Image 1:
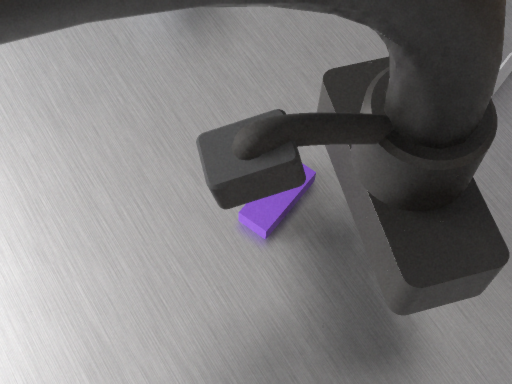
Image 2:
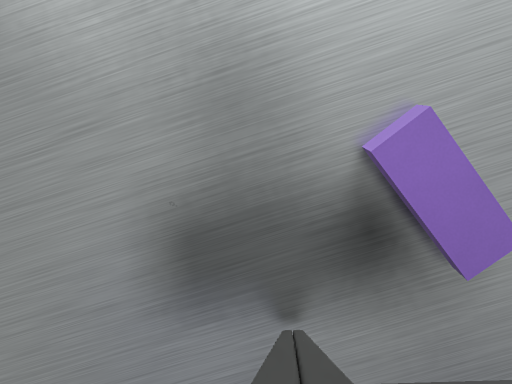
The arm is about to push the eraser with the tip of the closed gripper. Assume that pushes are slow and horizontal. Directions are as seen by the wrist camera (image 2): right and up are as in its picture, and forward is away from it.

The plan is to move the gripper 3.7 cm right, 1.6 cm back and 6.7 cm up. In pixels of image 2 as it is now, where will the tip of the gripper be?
[409, 140]

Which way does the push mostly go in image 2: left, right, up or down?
up

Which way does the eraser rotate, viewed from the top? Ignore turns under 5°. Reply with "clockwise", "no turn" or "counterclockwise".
clockwise

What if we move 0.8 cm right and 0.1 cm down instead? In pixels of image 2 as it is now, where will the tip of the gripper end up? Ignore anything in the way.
[314, 337]

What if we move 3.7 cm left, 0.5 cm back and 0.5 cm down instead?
[187, 353]
